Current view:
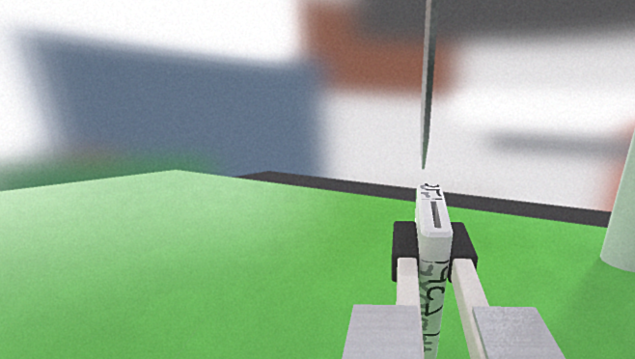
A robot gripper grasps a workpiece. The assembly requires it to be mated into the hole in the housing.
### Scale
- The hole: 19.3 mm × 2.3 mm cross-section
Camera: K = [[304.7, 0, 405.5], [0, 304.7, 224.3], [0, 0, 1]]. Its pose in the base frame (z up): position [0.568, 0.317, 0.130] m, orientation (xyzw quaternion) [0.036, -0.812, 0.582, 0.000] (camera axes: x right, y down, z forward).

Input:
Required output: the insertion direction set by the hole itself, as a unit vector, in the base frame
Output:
[0.00, -0.22, -0.98]
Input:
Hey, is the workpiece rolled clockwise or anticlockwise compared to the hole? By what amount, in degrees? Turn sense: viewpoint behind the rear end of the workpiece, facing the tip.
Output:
Clockwise, 1 degree
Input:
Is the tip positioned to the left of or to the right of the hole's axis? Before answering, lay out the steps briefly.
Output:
Tip at [422, 159], hole at [435, 213]
Gap along the axis ≈ 27.4 mm
Pushed straight in, it lands at [417, 249]
Its miss has a component of 15.6 px to the left
Scale that way ≈ 3.09 px/mm
Offset = 15.6 / 3.09 = 5.0 mm
Answer: Left
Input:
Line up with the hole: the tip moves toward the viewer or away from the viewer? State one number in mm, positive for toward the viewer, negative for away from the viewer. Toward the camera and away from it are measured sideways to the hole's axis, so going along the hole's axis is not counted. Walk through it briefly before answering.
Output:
Tip at [422, 159], hole at [435, 213]
Gap along the axis ≈ 27.4 mm
Pushed straight in, it lands at [417, 249]
Its miss has a component of 36.9 px toward the viewer
Scale that way ≈ 1.64 px/mm
Offset = 36.9 / 1.64 = 22.5 mm
Answer: -22.5
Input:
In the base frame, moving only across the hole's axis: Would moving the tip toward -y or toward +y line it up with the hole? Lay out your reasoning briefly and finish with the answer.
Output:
Move to the right ≈ 5.1 mm, along [-1.00, 0.03, -0.01]
Move away from the viewer ≈ 22.5 mm, along [-0.03, -0.97, 0.22]
y: 5.1 × 0.03 + 22.5 × -0.97 = -21.7 mm
Answer: -y
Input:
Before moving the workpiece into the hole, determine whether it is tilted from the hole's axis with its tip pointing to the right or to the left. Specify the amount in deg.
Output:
0 degrees
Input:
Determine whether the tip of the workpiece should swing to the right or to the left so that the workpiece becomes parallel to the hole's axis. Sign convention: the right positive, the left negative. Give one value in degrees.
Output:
0
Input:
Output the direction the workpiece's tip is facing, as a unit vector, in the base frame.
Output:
[0.00, -0.23, -0.97]
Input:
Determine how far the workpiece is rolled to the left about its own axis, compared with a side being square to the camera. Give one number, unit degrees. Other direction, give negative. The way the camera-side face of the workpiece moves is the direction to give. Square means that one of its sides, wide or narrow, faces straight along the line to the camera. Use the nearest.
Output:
-3
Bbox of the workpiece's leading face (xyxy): [420, 151, 424, 169]
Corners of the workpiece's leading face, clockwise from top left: [420, 151], [422, 151], [424, 169], [421, 169]
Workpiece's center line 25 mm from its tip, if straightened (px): [429, 41]
